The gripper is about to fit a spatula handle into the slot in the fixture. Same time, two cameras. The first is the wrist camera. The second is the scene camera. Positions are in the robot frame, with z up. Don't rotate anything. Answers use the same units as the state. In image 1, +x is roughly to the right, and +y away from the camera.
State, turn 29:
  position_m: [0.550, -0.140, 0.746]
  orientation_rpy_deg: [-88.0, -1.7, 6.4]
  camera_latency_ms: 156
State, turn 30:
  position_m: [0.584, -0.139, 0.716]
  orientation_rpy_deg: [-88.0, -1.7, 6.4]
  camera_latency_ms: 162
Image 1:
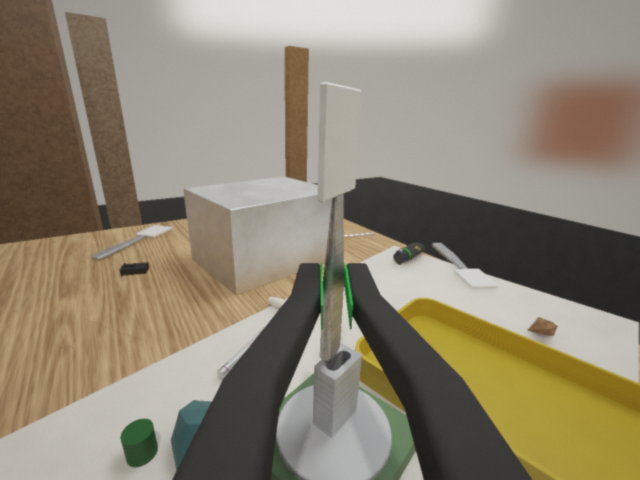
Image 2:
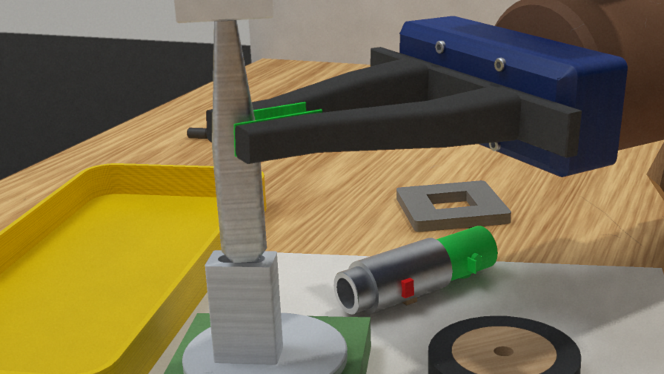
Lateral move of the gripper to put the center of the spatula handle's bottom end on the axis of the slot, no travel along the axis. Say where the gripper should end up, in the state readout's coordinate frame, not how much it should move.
[0.588, -0.139, 0.716]
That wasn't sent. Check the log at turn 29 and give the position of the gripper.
[0.550, -0.140, 0.746]
